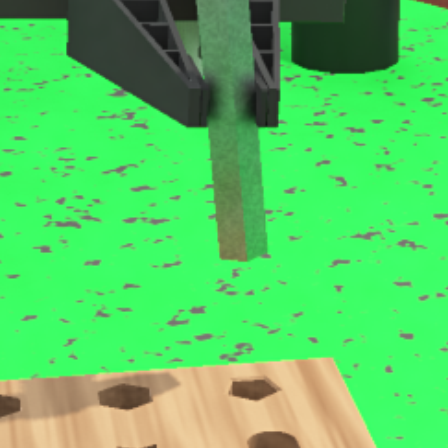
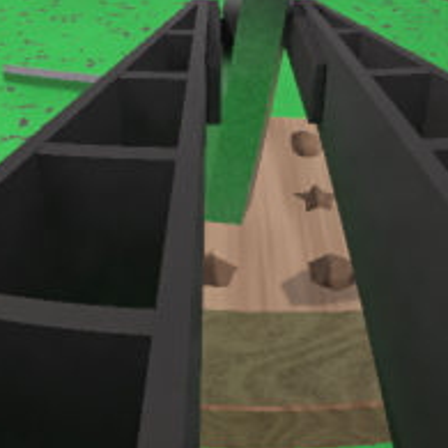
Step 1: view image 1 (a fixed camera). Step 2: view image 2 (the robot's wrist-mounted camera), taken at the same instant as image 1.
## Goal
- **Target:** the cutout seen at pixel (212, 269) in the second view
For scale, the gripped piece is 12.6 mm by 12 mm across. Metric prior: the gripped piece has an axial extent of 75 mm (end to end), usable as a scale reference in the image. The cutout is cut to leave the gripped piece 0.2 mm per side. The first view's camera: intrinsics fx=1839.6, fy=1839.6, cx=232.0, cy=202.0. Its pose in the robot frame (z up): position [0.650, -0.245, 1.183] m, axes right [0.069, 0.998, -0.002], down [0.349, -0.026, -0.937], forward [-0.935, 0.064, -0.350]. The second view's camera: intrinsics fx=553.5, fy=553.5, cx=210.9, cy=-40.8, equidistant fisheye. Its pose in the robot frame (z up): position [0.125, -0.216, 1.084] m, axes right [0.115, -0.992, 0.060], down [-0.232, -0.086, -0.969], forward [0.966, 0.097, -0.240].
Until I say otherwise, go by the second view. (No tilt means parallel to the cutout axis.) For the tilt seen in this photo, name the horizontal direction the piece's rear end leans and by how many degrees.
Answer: Right, 4°
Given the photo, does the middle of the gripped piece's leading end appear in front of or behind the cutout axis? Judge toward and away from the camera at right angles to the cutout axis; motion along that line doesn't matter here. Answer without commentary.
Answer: In front
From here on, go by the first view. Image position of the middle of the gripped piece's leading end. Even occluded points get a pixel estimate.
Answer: [242, 252]
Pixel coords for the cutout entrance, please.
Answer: [251, 387]
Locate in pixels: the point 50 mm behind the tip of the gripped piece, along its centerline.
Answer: [226, 64]
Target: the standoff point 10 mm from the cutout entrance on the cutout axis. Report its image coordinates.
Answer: [251, 351]
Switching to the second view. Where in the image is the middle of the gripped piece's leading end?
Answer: [222, 207]
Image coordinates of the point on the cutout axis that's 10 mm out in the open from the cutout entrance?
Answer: [214, 243]
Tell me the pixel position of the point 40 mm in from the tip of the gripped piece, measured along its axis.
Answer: [254, 36]
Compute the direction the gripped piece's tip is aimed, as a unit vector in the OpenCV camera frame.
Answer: [-0.14, 0.96, 0.25]
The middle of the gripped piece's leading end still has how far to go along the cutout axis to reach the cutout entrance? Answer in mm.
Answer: 32.1 mm
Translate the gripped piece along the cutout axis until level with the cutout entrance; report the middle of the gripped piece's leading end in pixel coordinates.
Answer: [212, 302]
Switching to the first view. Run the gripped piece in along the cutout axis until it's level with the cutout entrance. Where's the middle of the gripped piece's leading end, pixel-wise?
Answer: [242, 367]
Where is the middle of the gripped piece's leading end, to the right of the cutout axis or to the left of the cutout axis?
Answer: Left
